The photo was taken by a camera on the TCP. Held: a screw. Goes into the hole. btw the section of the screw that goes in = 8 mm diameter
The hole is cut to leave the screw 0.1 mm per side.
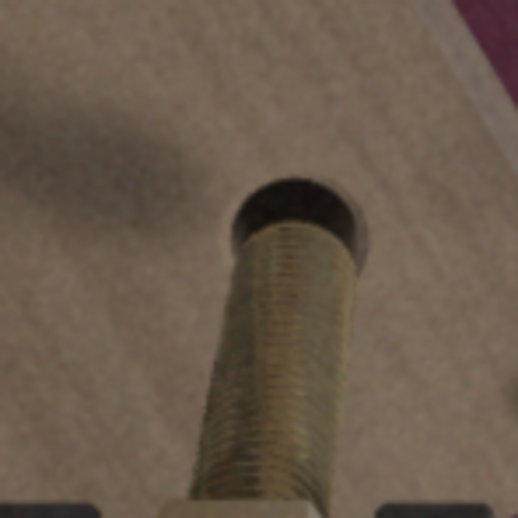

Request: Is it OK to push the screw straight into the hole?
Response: Not yet. Swing the screw's tail end 5 degrees to the right and 8 degrees nearer to the camera, pivoting on its leading end. Then push it straight in.

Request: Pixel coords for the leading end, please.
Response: (294, 277)

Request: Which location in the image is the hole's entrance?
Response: (294, 242)

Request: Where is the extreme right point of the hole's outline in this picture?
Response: (358, 238)

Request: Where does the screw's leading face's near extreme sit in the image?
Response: (290, 221)

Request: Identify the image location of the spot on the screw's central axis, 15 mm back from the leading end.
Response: (277, 387)

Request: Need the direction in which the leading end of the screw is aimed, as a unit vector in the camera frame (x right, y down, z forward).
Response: [0.08, -0.47, 0.88]

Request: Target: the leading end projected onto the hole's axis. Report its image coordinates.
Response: (296, 277)

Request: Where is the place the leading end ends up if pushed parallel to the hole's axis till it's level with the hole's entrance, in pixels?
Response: (292, 242)
